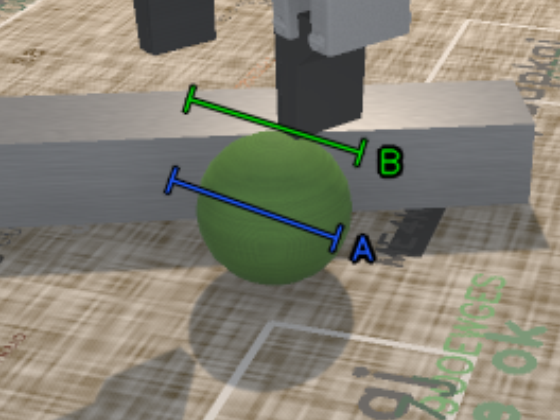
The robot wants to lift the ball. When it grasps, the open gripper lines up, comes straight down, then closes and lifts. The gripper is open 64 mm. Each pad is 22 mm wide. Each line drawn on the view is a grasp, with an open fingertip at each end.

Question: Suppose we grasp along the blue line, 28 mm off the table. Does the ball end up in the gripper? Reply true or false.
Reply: true
